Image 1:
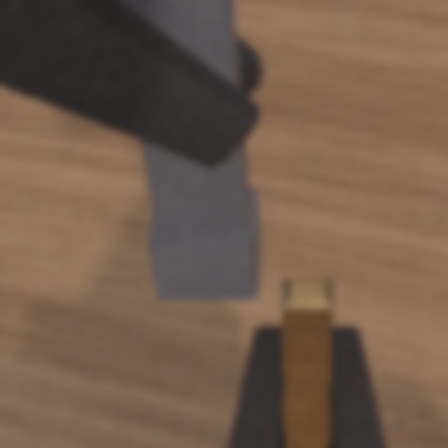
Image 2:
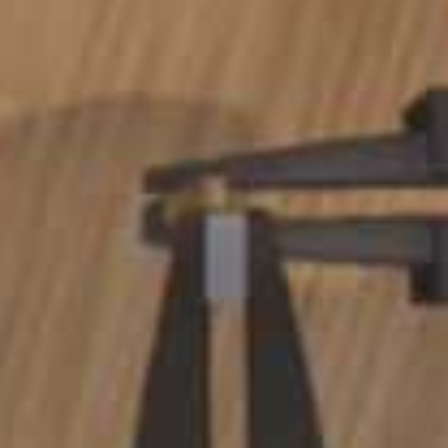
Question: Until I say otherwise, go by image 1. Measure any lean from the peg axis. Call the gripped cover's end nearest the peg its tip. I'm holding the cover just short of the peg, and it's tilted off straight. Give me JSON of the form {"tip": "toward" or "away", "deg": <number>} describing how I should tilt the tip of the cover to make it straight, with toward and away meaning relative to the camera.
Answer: {"tip": "away", "deg": 13}
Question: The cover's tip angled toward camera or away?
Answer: toward
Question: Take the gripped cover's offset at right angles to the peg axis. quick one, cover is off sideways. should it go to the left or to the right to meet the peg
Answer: to the right
